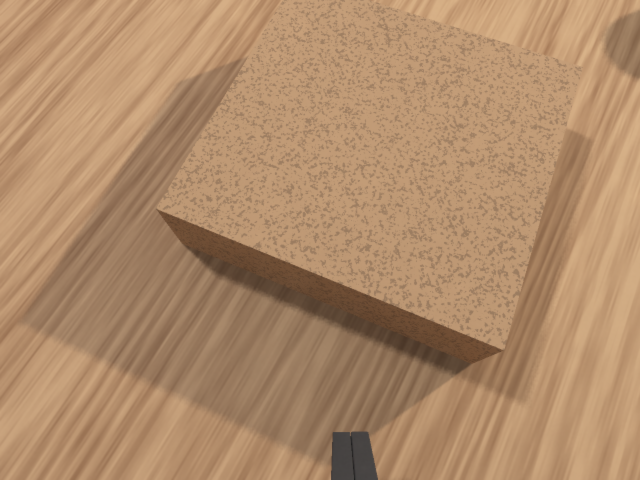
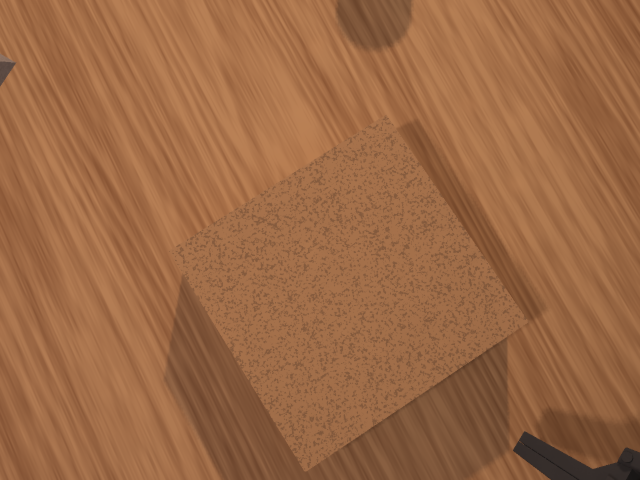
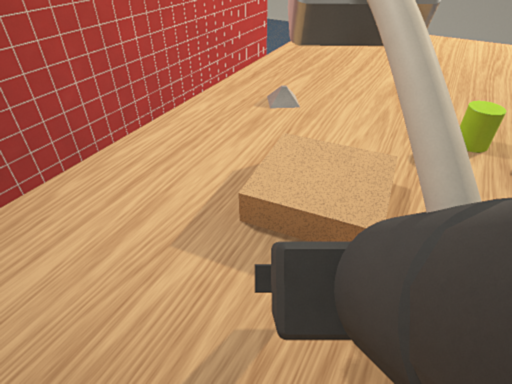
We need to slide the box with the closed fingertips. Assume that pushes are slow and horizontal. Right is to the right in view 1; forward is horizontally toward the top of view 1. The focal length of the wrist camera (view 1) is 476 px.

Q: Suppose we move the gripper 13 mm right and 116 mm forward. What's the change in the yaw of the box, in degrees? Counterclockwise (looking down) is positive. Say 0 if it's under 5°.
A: 0
